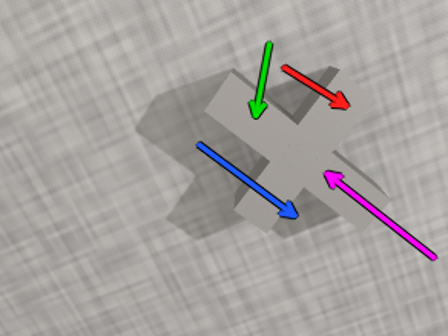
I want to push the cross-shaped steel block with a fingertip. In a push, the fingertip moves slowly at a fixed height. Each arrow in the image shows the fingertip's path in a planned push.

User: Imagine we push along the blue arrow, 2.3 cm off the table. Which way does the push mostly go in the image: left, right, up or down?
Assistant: right

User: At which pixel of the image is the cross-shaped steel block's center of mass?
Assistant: (298, 150)

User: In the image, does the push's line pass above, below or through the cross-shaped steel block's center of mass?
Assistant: Below it

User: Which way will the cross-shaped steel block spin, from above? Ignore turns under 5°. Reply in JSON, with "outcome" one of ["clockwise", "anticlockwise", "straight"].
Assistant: {"outcome": "anticlockwise"}
